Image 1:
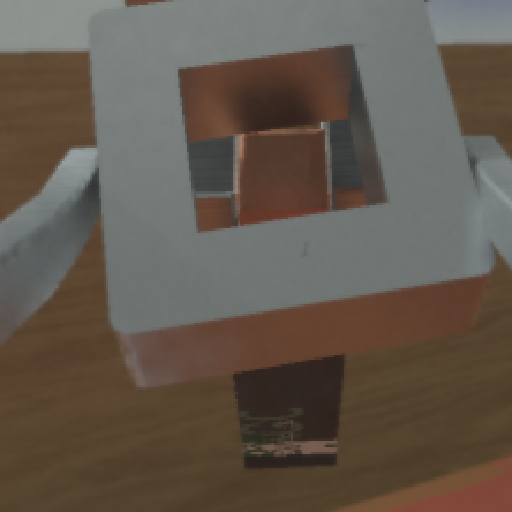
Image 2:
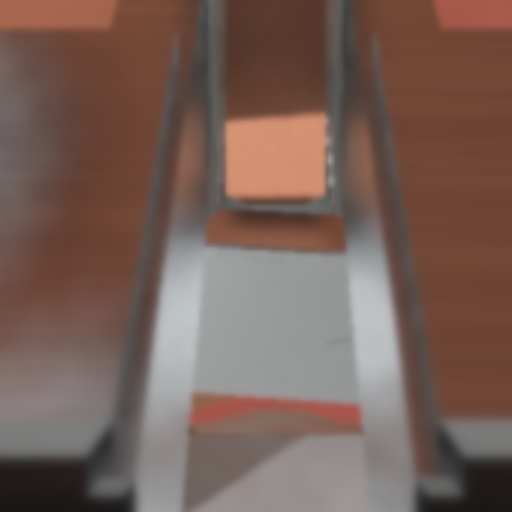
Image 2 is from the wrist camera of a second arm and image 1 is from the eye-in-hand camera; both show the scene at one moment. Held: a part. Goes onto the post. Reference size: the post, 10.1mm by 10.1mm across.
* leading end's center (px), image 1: (281, 202)
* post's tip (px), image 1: (282, 161)
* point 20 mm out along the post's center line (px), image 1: (279, 69)
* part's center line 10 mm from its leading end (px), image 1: (280, 160)
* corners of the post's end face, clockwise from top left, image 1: (255, 138), (308, 136), (310, 184), (255, 186)
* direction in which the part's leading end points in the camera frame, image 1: [-0.03, 0.58, 0.81]
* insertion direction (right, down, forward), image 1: [-0.03, 0.57, 0.82]
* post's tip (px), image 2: (275, 192)
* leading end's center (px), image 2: (273, 176)
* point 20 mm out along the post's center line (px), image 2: (275, 367)
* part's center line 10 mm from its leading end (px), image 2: (273, 262)
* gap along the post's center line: 0.4 mm
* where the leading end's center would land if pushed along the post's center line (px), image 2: (273, 172)
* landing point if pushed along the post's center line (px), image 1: (281, 204)
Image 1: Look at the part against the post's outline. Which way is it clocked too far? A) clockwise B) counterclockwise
B
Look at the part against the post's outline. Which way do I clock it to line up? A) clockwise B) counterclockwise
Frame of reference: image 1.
A
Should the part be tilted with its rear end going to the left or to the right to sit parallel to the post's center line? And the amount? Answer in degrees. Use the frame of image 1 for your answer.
0°
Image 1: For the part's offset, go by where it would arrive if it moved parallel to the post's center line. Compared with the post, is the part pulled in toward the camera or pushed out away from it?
Pulled in
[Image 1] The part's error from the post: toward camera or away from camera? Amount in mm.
Toward camera, 5.3 mm.
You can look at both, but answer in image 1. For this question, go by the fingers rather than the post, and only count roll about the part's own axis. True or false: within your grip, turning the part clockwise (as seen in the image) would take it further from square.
False
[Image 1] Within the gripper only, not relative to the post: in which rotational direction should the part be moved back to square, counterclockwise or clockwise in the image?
Clockwise
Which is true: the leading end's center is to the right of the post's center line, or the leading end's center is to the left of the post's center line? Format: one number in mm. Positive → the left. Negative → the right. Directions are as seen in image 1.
0.2
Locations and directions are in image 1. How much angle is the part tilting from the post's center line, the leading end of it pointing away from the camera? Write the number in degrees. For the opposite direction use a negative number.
-1
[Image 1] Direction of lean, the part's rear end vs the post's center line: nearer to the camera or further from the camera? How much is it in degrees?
further, 1°
